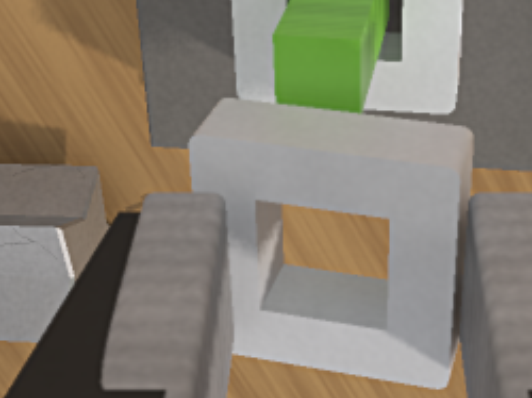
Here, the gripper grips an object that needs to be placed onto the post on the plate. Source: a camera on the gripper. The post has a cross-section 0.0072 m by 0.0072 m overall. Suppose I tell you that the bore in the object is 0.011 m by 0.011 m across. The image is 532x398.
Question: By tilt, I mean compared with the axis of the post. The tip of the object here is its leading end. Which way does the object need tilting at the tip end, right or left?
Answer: Left

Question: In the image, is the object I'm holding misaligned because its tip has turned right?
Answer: Yes

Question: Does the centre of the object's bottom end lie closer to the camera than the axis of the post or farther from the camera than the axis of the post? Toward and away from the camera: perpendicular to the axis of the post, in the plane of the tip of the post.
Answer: farther

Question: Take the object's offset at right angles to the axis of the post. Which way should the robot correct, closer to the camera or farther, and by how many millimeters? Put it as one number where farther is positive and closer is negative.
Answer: -12 mm

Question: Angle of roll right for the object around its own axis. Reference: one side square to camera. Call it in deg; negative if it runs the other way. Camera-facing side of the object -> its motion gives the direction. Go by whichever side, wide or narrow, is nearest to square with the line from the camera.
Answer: -21

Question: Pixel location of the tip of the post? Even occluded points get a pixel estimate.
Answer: x=317, y=77

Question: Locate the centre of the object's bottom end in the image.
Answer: x=343, y=220

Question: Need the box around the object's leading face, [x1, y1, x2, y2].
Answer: [217, 94, 475, 339]

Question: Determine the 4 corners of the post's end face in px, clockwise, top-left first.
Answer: x=272, y=34, x=360, y=39, x=360, y=118, x=275, y=113

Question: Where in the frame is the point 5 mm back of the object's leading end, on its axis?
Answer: x=328, y=253

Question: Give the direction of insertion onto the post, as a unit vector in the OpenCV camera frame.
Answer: [0.14, -0.48, 0.87]

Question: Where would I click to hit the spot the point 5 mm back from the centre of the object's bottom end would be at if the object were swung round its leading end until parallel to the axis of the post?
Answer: x=334, y=253

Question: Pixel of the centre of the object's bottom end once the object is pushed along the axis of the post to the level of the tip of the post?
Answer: x=345, y=212
